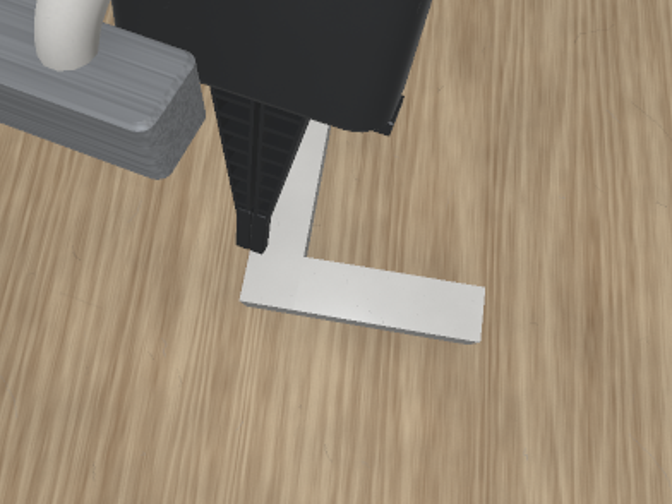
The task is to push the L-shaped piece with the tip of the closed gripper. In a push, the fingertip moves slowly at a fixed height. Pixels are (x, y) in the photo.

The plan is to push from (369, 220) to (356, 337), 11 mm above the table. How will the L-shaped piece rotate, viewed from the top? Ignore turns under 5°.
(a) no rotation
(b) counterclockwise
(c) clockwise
c
